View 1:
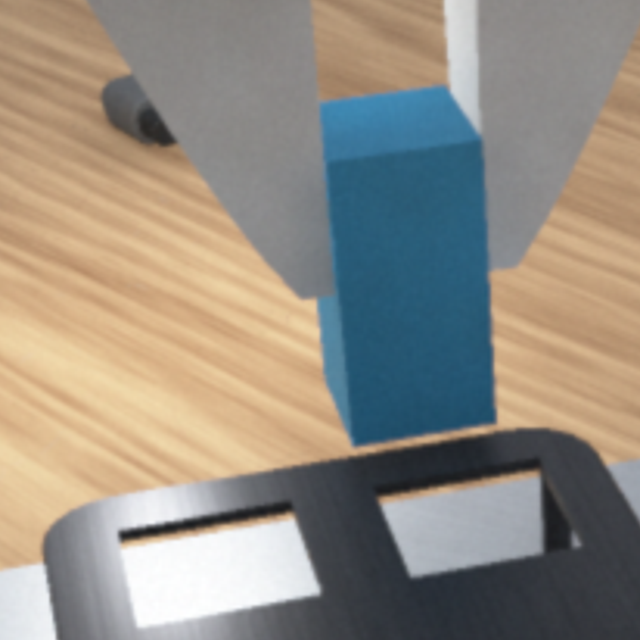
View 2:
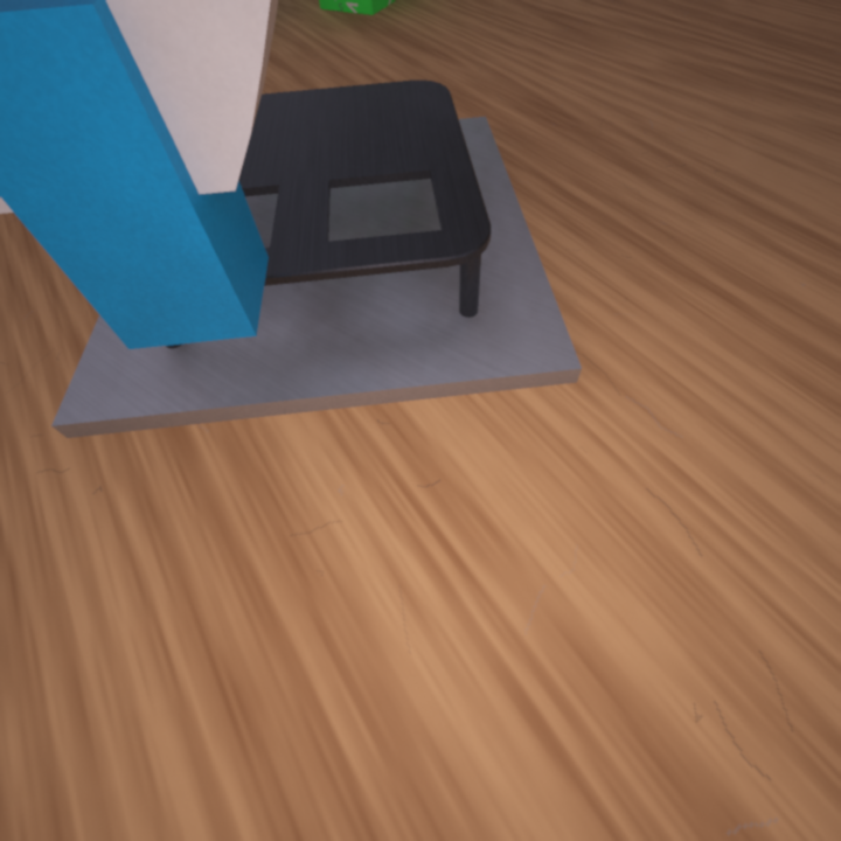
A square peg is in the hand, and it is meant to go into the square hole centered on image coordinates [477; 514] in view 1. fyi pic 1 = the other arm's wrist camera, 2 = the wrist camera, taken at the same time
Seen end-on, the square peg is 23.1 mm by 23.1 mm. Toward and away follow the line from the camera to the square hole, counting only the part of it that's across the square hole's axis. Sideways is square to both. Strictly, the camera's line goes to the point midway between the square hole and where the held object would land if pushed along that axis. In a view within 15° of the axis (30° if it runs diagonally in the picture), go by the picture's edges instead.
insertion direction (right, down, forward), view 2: [0.04, 0.57, 0.82]
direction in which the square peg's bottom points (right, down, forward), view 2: [0.04, 0.57, 0.82]
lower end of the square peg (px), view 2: [203, 300]
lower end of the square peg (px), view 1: [409, 401]
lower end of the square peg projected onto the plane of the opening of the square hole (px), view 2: [209, 310]
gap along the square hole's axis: 3 mm
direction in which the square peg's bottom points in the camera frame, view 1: [0.04, 0.82, 0.57]
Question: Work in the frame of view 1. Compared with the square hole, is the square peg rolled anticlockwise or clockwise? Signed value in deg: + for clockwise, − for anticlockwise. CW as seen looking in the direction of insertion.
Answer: 0
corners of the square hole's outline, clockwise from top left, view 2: [176, 194], [279, 184], [269, 247], [151, 259]
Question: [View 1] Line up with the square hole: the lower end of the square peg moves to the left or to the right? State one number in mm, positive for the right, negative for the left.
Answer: 9
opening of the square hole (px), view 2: [219, 219]
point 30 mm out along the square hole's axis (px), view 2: [153, 72]
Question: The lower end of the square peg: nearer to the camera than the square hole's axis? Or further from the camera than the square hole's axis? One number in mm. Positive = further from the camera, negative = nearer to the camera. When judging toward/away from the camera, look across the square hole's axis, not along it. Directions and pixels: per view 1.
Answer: 31
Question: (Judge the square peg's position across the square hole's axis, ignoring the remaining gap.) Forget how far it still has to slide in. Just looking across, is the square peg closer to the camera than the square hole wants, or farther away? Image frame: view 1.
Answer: farther away
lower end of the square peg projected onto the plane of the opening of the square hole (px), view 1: [410, 416]
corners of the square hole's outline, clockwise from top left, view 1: [372, 486], [538, 457], [587, 545], [411, 577]
